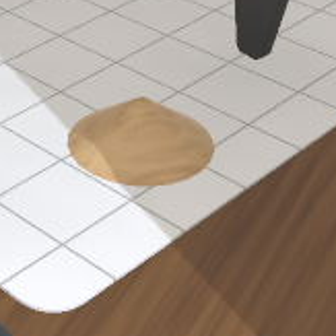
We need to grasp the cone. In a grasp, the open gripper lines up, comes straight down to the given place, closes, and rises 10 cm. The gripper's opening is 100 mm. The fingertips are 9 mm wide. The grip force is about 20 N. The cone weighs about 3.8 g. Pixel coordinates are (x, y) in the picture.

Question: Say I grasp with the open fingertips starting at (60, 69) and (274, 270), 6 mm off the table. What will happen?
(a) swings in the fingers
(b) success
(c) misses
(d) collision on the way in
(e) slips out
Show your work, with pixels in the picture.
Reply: Way in: clear.
The fingers overlap it by 8 mm from their tips.
They meet a corner or a slope.
That's too steep for friction to hold.
Answer: e
